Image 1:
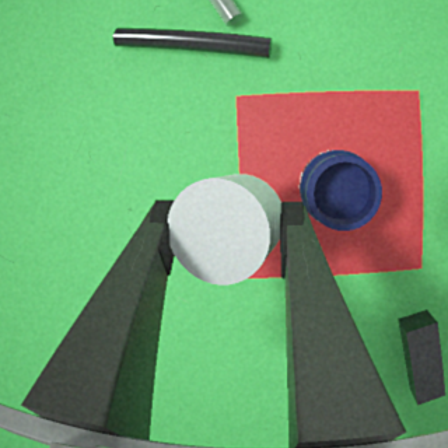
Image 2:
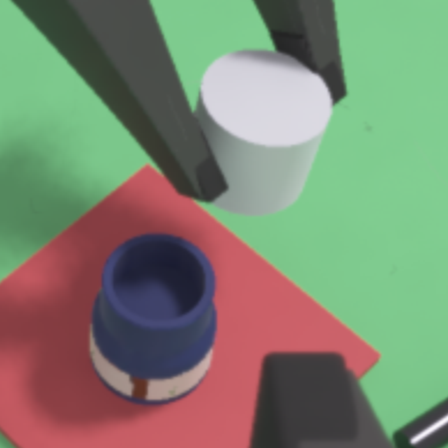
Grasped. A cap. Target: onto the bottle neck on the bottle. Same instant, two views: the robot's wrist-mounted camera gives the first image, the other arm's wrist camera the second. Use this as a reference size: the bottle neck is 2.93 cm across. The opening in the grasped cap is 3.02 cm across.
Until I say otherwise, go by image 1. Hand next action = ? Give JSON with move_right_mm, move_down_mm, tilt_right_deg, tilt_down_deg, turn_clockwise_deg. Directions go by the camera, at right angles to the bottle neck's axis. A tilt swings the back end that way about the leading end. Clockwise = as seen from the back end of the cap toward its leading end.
{"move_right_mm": 39.2, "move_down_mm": -9.0, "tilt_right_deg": 7, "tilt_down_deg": 0, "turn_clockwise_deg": 0}
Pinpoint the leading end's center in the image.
[241, 218]
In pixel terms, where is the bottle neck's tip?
[345, 193]
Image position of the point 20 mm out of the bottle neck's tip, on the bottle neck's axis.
[353, 200]
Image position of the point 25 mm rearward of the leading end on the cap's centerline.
[219, 231]
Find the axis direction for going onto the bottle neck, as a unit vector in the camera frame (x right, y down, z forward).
[0.04, -0.07, 1.00]
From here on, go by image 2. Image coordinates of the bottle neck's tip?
[158, 279]
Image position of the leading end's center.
[243, 167]
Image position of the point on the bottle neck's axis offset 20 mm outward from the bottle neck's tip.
[163, 237]
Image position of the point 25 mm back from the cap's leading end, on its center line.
[264, 103]
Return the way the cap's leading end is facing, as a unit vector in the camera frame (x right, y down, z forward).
[-0.12, 0.58, 0.81]
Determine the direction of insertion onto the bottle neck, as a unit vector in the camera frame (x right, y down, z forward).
[-0.02, 0.51, 0.86]
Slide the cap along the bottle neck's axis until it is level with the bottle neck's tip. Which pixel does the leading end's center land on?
[242, 175]
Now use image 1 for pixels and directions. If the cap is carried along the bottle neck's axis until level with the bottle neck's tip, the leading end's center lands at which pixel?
[242, 216]
